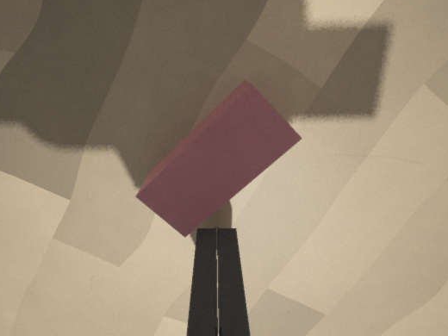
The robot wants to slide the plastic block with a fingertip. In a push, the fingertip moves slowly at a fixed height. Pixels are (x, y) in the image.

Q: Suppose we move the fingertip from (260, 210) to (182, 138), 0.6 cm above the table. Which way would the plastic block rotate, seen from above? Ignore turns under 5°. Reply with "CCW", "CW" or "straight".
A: CW
